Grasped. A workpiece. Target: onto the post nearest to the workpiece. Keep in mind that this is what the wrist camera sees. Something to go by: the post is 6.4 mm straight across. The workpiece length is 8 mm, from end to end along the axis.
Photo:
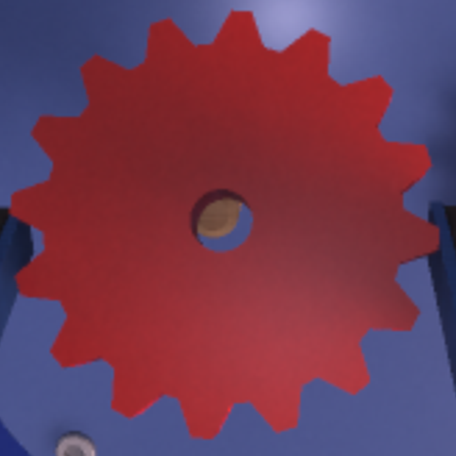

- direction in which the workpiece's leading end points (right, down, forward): [0.02, 0.06, 1.00]
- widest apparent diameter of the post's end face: 32 px
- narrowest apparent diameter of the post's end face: 31 px
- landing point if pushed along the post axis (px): (231, 211)
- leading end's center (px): (226, 228)
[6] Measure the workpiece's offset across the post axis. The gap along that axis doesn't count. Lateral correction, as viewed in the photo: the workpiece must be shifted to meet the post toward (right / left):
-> Left
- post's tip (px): (212, 214)
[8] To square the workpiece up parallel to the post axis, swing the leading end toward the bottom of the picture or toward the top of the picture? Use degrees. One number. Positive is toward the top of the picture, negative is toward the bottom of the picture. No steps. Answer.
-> 17
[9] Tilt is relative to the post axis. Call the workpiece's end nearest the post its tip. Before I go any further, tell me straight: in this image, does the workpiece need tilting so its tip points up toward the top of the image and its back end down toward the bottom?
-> Yes
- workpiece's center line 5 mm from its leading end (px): (223, 223)
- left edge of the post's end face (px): (196, 214)
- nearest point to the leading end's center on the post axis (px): (206, 231)
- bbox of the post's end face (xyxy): [196, 198, 228, 230]
